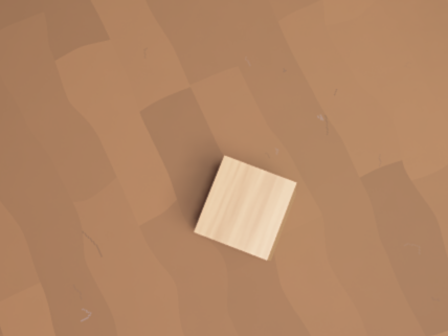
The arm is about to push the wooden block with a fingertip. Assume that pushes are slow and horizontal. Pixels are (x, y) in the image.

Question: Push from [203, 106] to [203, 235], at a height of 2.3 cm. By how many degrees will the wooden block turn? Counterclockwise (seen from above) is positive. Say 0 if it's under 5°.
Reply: 18
